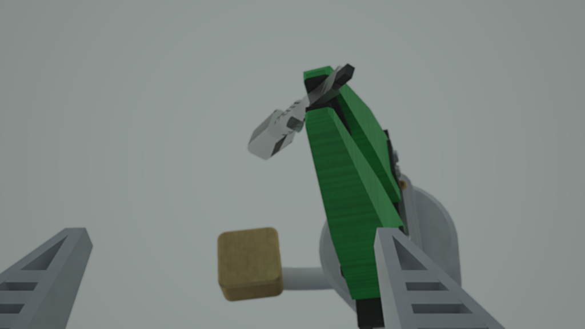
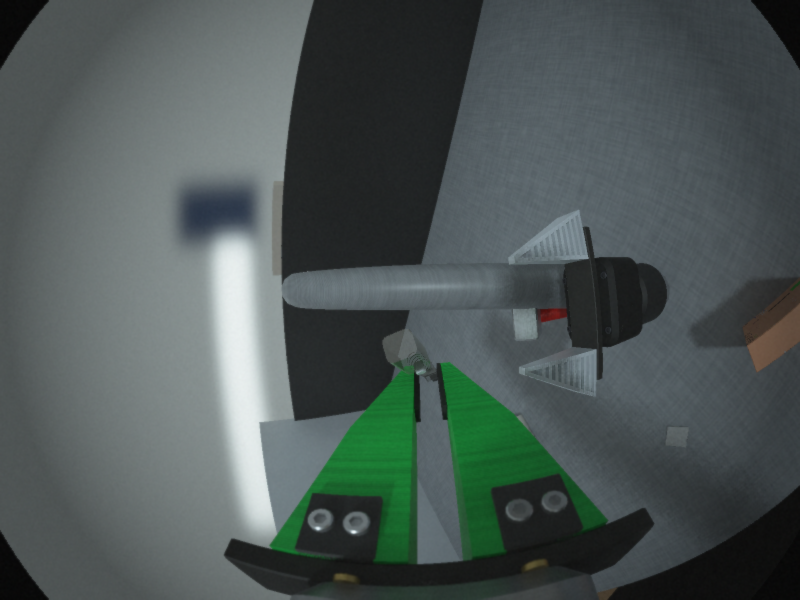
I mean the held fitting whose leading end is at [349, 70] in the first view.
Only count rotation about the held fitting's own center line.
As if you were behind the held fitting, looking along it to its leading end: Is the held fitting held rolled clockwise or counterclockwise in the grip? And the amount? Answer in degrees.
counterclockwise, 14°
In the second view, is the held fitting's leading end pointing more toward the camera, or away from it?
away
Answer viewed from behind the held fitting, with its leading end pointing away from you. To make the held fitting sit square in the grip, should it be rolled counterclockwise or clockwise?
clockwise
